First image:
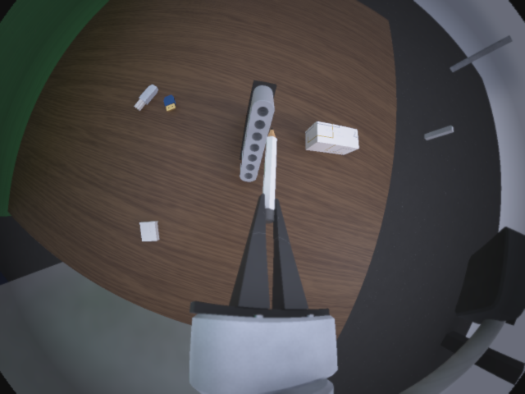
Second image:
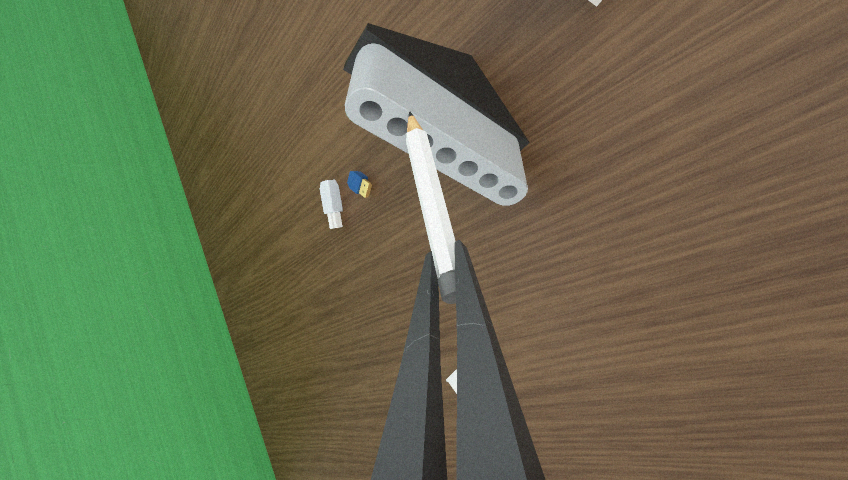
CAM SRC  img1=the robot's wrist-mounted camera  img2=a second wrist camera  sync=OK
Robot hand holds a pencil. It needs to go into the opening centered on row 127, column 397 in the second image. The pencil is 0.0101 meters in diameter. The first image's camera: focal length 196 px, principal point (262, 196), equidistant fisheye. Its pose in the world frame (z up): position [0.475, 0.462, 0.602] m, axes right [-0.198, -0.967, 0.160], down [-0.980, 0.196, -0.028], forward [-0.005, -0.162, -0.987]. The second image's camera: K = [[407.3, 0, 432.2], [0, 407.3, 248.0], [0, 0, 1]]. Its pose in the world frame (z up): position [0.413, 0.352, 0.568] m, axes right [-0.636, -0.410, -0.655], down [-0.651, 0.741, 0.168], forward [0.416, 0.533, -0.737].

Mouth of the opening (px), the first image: (259, 124)
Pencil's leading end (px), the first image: (272, 127)
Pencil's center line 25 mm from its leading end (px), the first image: (271, 147)
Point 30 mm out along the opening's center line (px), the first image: (259, 142)
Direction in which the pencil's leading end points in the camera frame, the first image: [0.06, -0.91, 0.40]
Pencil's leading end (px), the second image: (409, 112)
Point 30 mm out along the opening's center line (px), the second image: (394, 168)
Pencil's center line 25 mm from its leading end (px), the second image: (420, 153)
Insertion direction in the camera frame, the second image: [0.00, -0.79, 0.62]
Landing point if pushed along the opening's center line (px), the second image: (410, 108)
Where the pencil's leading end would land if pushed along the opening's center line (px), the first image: (271, 126)
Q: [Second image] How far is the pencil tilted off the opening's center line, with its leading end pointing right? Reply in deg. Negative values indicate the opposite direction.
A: -13
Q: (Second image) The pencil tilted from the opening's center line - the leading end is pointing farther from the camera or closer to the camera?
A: Closer
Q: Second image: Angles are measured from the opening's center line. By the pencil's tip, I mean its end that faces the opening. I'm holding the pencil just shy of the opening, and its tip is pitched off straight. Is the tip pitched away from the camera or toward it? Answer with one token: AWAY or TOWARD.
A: TOWARD
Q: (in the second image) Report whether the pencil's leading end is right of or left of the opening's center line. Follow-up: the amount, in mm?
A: 5.2 mm right
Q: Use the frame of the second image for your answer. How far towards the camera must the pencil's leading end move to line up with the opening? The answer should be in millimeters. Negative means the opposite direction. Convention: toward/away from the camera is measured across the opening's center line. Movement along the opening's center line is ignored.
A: -10.8
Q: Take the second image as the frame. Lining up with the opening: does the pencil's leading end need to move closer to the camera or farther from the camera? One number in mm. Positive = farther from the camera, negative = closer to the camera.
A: +10.8
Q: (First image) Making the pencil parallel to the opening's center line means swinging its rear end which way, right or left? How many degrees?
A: 4° right
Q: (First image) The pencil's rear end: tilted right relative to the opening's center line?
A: No
